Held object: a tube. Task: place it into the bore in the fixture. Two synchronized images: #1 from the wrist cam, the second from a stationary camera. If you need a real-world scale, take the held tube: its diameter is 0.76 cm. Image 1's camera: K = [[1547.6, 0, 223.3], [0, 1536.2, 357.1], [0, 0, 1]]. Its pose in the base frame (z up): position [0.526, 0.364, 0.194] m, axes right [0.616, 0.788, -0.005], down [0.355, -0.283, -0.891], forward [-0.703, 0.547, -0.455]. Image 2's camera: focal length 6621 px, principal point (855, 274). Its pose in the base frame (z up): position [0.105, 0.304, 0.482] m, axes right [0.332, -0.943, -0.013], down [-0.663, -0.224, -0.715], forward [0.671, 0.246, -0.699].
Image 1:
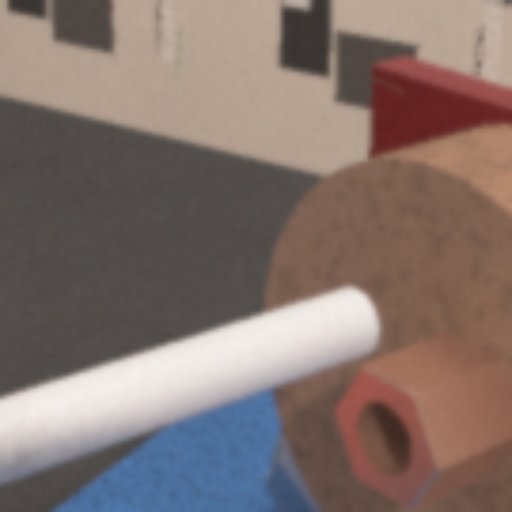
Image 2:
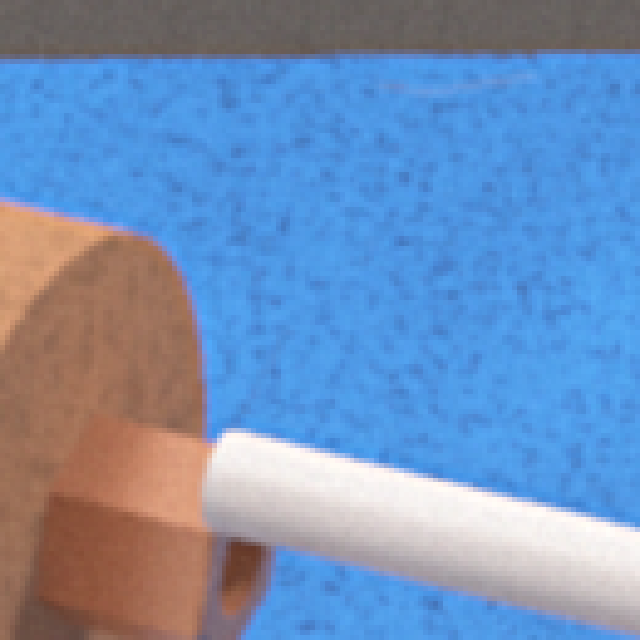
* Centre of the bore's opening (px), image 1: (384, 438)
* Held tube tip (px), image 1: (355, 321)
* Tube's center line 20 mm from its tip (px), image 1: (208, 370)
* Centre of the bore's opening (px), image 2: (243, 560)
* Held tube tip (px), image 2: (222, 481)
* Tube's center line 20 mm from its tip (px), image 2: (466, 541)
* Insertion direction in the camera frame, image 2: [-0.94, -0.22, 0.25]
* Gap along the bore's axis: 1.2 mm
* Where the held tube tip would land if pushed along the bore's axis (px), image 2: (207, 477)
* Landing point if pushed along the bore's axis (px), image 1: (363, 318)

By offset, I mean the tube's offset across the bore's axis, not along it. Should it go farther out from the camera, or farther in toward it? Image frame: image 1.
Farther out from the camera, 4.6 mm.

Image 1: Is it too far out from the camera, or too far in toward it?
Too far in toward the camera, 4.6 mm.
